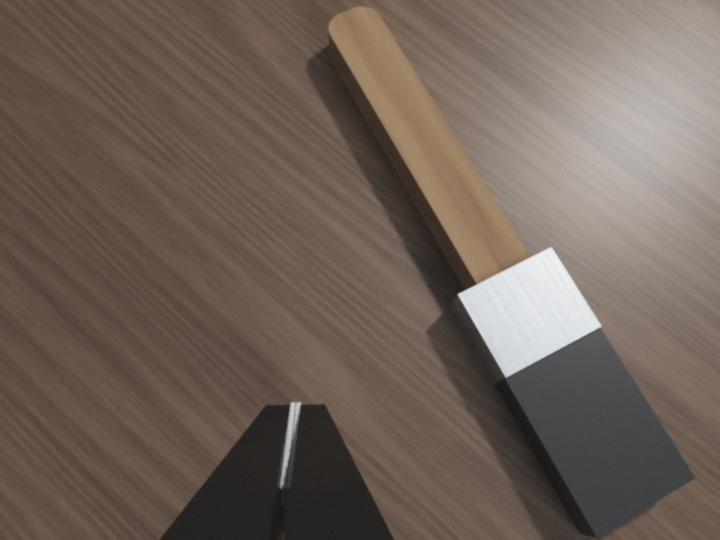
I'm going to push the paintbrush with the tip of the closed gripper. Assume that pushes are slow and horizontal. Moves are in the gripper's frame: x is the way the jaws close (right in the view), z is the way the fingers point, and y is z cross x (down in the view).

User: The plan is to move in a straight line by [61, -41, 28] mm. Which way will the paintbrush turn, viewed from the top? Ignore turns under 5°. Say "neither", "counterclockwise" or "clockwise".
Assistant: neither

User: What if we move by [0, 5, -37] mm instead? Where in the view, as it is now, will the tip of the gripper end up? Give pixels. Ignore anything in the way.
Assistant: [287, 532]

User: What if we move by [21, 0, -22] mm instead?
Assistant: [380, 471]

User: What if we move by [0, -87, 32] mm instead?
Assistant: [295, 79]
